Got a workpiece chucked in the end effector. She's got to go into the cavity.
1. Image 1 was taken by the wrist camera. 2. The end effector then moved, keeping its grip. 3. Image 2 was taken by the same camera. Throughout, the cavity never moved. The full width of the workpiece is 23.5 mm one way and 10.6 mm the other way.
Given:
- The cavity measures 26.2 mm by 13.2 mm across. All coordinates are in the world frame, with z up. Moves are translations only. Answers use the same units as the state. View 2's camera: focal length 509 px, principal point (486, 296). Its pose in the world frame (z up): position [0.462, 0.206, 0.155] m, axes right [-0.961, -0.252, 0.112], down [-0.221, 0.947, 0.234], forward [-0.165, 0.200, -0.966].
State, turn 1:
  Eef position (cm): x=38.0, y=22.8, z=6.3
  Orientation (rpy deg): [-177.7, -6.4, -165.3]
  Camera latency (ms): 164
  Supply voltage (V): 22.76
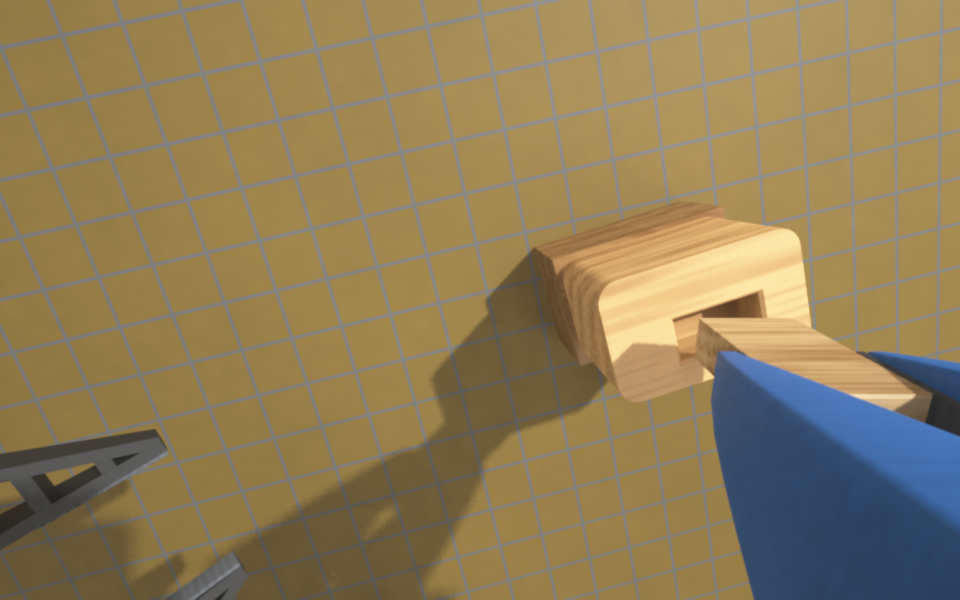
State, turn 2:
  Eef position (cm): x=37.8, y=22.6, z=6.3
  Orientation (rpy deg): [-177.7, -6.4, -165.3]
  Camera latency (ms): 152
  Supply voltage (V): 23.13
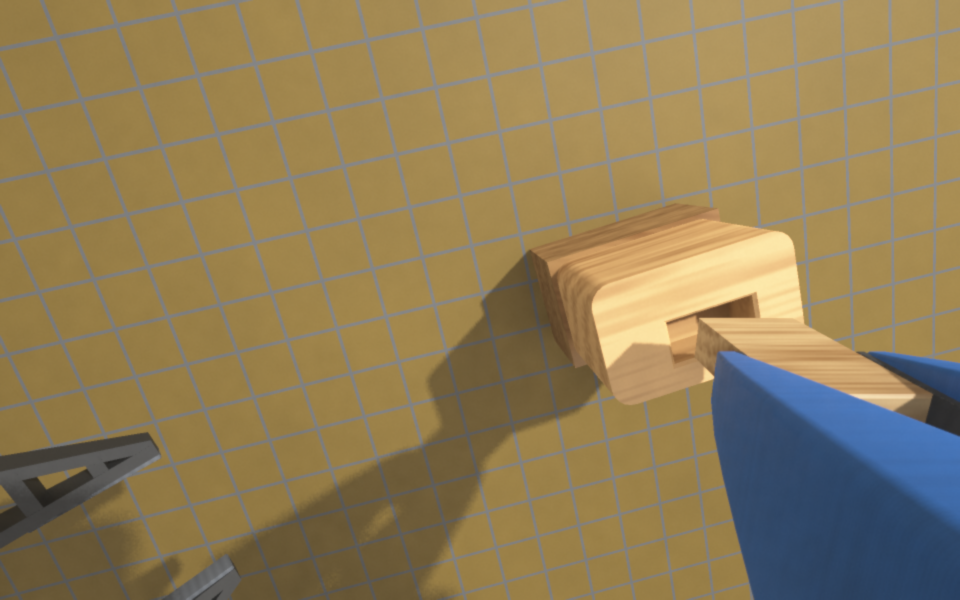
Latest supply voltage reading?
23.13 V
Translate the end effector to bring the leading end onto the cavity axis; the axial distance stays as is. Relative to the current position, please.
x=-0.3, y=0.3, z=0.0
